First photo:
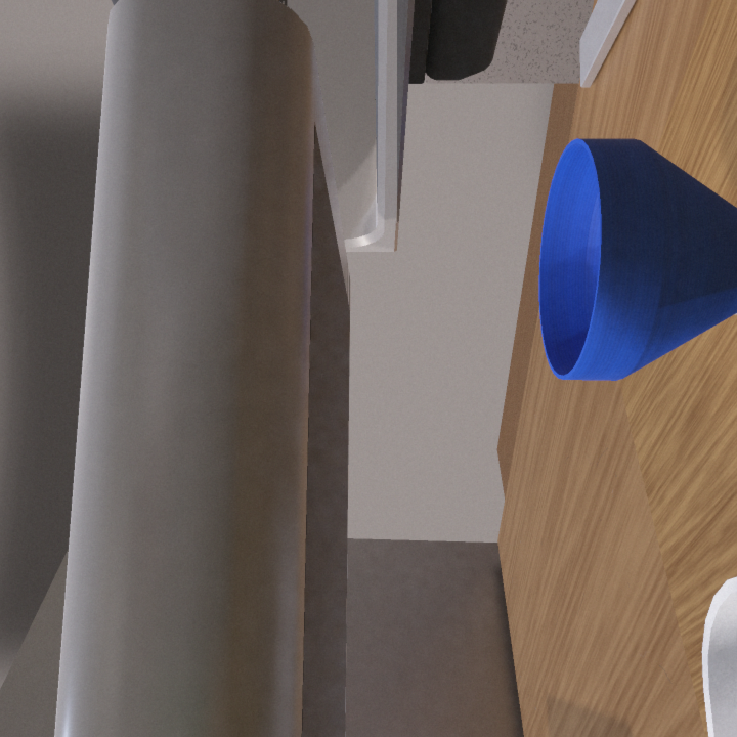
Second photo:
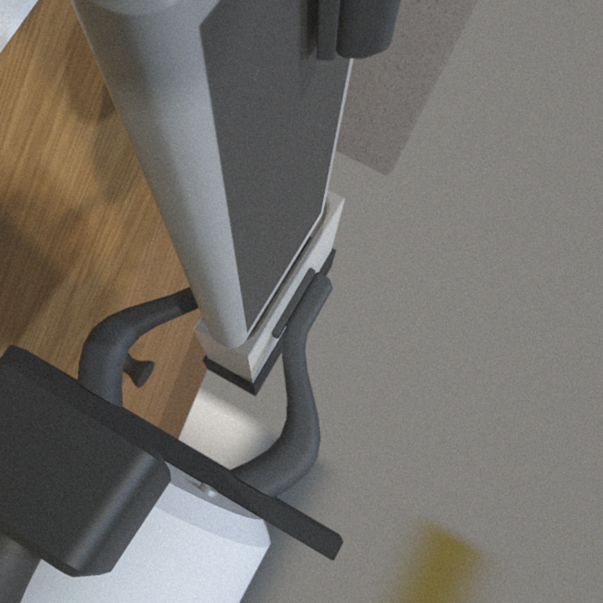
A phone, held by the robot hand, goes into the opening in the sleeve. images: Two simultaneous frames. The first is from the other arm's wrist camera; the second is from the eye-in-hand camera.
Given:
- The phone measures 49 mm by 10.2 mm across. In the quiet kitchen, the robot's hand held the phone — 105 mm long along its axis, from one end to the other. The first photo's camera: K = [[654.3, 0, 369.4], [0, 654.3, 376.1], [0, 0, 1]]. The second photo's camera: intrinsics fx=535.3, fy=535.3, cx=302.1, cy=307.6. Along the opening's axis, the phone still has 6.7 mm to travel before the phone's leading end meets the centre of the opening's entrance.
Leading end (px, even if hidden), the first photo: (277, 192)
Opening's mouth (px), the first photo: (308, 148)
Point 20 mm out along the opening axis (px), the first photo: (303, 363)
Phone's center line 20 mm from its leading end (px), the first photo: (269, 436)
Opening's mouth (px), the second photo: (272, 259)
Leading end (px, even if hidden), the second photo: (268, 268)
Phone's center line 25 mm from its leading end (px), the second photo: (268, 226)
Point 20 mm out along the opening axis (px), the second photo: (272, 227)
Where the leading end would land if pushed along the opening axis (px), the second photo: (268, 277)
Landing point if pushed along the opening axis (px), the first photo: (279, 116)

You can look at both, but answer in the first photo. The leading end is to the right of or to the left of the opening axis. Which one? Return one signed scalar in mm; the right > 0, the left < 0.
-2.6

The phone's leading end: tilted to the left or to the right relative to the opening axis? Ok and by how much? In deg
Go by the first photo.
0 degrees

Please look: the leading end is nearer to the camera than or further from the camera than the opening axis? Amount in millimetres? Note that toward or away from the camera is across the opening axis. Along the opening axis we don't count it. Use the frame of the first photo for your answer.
5.0 mm nearer

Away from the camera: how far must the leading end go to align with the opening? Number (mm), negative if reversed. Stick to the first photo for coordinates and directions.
5.0
